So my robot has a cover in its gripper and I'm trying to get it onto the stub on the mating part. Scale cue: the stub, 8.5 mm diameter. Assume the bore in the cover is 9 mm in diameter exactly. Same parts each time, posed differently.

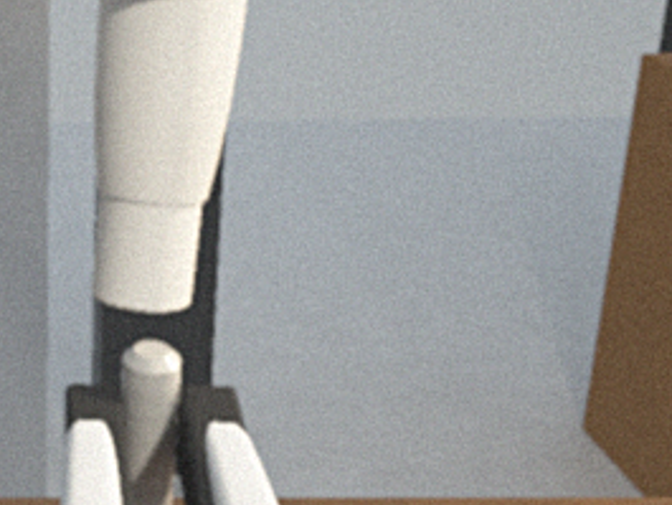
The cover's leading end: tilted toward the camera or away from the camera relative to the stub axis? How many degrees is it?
10 degrees toward
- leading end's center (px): [140, 296]
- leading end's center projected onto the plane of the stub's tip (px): [138, 335]

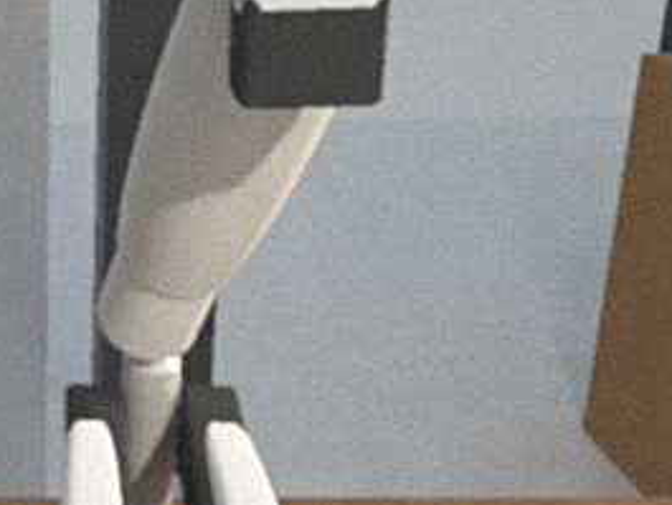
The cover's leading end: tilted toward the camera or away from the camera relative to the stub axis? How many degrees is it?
25 degrees away
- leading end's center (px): [145, 319]
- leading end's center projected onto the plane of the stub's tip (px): [144, 352]

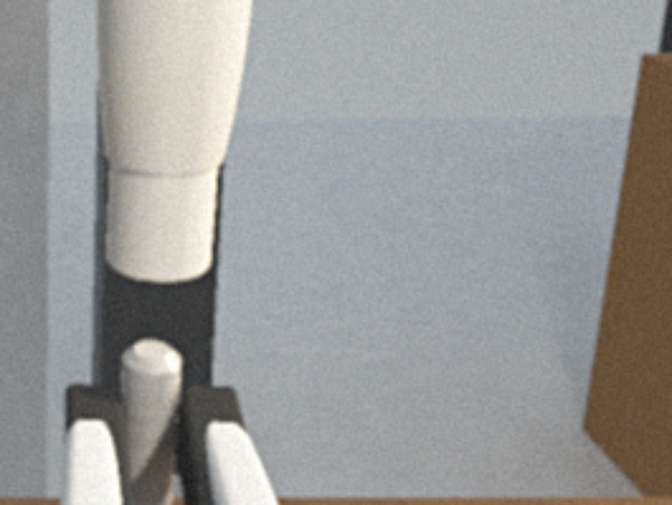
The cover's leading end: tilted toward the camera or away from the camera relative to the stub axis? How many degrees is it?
0 degrees
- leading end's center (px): [157, 259]
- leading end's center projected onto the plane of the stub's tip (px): [152, 350]

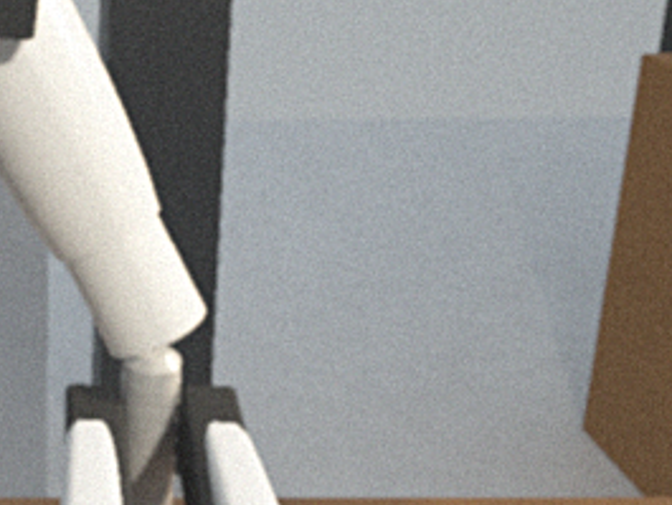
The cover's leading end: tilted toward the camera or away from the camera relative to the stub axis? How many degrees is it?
9 degrees toward
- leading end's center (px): [158, 332]
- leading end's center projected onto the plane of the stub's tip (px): [156, 365]

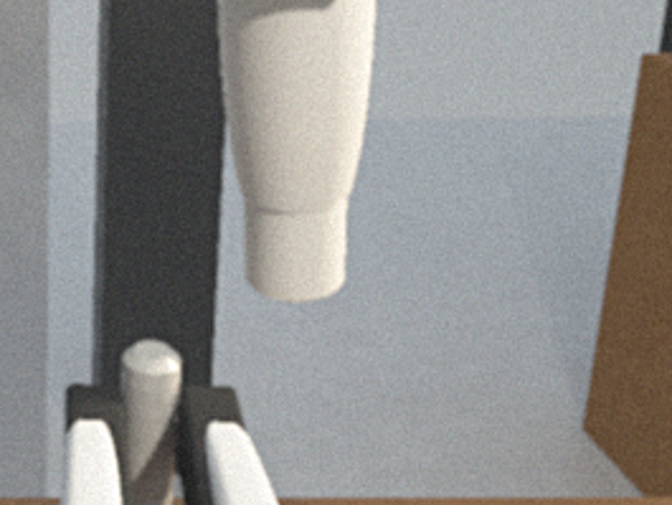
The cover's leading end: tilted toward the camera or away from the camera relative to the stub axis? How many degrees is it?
9 degrees away
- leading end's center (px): [293, 275]
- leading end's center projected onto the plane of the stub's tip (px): [289, 315]

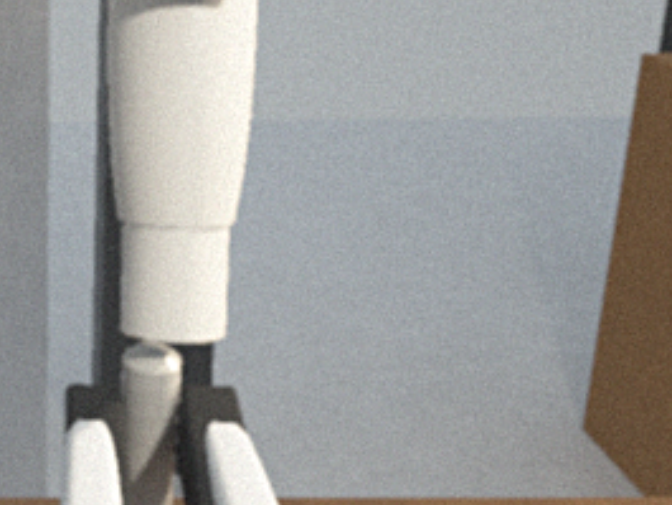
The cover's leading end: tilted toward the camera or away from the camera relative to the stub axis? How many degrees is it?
17 degrees toward
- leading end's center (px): [172, 333]
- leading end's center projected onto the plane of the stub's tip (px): [170, 362]

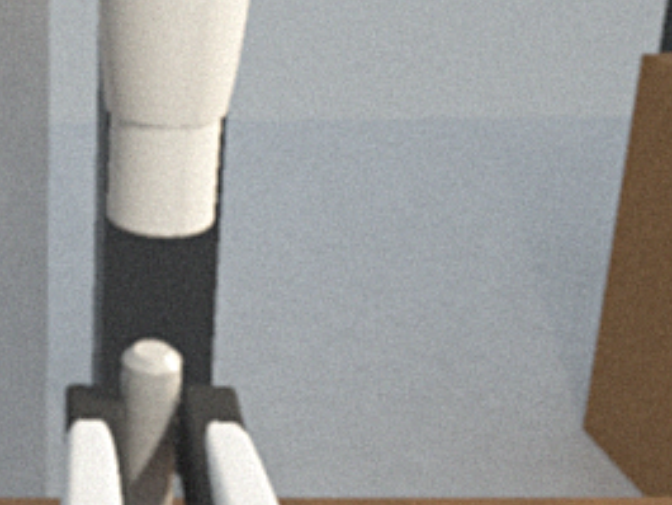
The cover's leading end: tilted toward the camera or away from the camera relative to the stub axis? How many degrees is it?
0 degrees
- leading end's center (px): [159, 216]
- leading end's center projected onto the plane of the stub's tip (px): [152, 349]

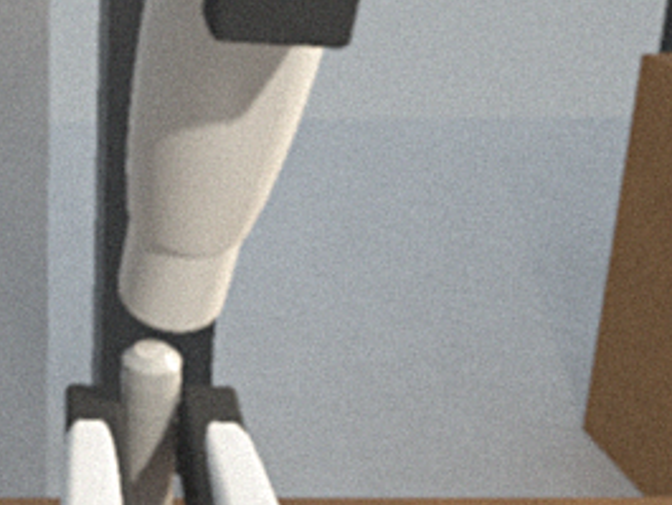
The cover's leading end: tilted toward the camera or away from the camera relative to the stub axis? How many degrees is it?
21 degrees away
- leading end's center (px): [170, 291]
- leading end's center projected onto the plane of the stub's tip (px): [165, 365]
